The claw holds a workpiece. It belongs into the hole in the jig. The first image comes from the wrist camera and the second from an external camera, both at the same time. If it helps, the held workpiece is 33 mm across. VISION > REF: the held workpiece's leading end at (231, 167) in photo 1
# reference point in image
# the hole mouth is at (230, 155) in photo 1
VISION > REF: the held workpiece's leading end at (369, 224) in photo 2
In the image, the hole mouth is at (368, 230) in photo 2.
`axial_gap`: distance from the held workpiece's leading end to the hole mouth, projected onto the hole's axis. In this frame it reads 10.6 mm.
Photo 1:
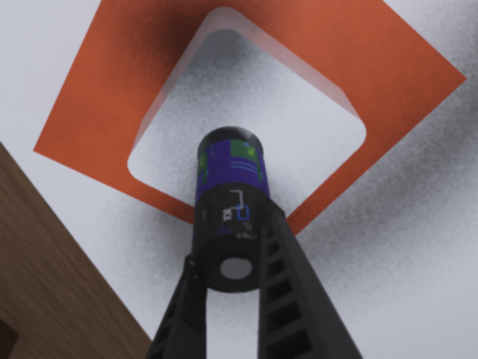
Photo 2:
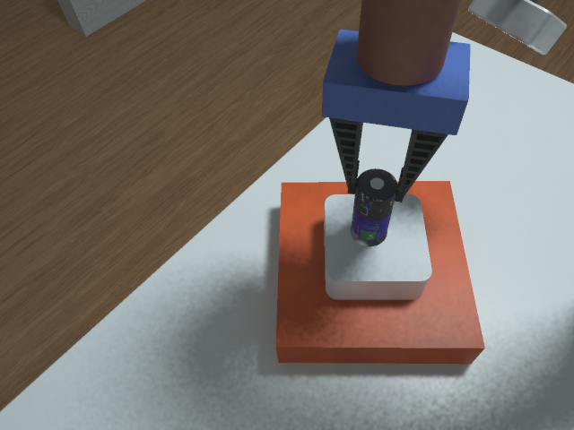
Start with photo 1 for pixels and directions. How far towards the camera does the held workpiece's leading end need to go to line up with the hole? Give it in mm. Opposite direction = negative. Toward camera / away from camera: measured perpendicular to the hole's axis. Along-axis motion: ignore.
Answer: 0.3

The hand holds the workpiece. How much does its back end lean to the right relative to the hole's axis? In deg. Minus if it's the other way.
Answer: 0.1
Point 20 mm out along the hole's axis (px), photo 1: (231, 179)
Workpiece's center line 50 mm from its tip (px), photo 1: (234, 243)
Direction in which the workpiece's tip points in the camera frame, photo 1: [-0.04, -0.61, 0.79]
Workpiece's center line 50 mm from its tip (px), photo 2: (375, 192)
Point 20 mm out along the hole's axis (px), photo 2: (370, 218)
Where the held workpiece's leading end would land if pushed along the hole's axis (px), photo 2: (368, 231)
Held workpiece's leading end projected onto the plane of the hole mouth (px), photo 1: (231, 155)

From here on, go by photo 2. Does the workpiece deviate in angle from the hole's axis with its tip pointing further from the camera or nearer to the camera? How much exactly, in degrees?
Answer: Further, 0.4°
